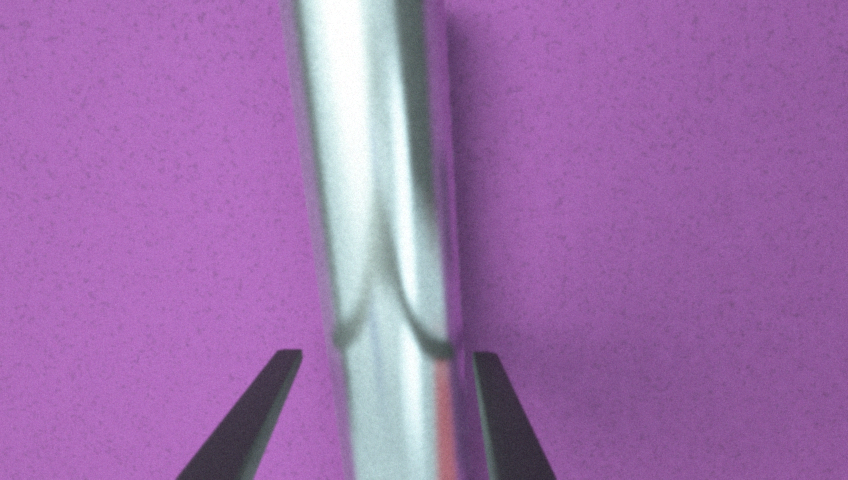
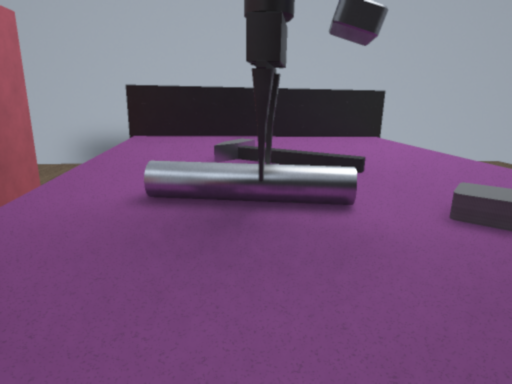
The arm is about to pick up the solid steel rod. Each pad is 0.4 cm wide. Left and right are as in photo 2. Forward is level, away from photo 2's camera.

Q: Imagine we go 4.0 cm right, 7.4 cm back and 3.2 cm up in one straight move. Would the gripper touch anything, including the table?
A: Yes
